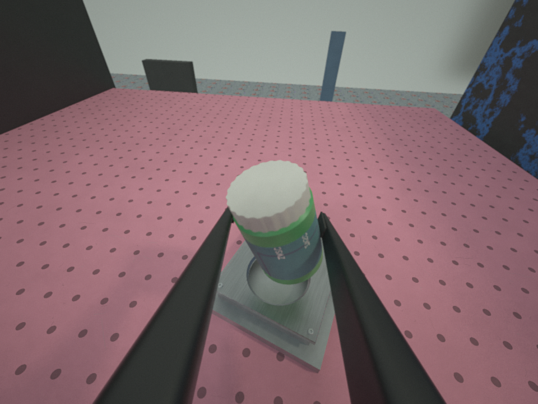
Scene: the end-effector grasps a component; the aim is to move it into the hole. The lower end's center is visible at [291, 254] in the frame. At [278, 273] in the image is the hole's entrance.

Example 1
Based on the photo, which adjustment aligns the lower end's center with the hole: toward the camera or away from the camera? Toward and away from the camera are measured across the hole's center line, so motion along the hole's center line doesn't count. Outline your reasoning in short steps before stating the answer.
Lower end at [291, 254], hole at [278, 273]
Gap along the axis ≈ 35.3 mm
Pushed straight in, it lands at [287, 278]
Its miss has a component of 3.9 px toward the camera
Scale that way ≈ 0.98 px/mm
Offset = 3.9 / 0.98 = 4.0 mm
Answer: away

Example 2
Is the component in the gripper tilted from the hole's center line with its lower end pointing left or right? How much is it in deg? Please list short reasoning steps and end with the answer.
Lower end at [291, 254]
50 mm back along its center line: [275, 214]
If it were straight, that would be at [298, 208]
The difference has a component of 21.3 px left
At about 1.54 px/mm, that's 21.3 / 1.54 = 13.8 mm
Its upper end leans asin(13.8 / 50) = 16° that way, so its lower end points right
Answer: right, 16 deg

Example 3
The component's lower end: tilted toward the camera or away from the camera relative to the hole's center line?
away
